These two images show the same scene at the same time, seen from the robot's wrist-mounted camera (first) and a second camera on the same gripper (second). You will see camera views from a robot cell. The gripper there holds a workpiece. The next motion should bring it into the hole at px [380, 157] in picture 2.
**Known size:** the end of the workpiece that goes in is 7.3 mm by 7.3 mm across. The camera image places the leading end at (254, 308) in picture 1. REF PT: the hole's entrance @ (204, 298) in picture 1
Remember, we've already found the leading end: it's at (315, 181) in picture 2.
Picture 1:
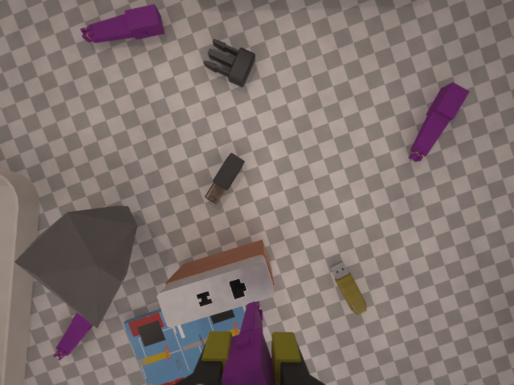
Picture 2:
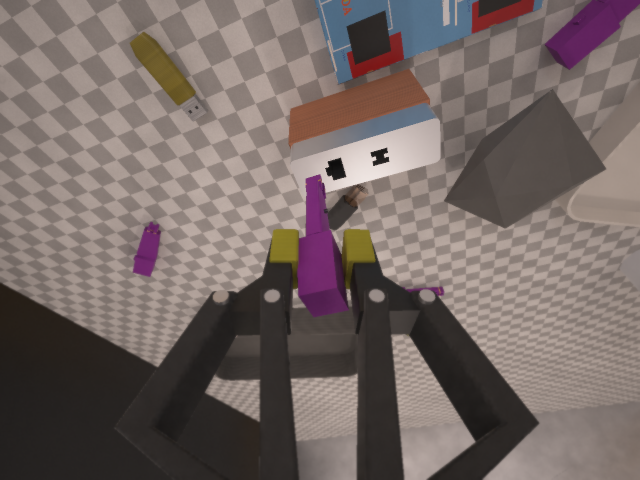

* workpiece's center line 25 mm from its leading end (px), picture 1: (253, 330)
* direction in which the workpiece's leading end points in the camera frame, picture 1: [0.04, -0.01, 1.00]
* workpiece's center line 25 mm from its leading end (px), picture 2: (318, 219)
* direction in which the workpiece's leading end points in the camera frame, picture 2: [-0.05, -0.77, 0.64]
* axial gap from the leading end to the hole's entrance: 17.2 mm
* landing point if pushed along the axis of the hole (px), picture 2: (314, 162)
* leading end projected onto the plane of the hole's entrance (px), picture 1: (255, 295)
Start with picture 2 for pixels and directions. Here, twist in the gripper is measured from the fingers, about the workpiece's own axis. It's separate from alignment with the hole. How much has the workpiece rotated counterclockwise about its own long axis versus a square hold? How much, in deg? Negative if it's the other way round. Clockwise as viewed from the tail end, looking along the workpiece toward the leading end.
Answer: 19
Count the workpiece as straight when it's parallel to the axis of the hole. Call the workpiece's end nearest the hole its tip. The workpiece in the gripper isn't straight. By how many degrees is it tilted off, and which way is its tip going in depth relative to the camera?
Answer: 3°, tip toward the camera
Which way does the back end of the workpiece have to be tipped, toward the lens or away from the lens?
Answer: Toward the lens
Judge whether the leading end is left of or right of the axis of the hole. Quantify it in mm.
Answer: 32.8 mm left
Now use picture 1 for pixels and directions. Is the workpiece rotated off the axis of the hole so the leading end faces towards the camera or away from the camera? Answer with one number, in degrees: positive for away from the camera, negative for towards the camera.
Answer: 3
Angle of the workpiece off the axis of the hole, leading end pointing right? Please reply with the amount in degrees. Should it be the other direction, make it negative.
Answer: 2
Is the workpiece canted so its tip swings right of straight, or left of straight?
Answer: Right
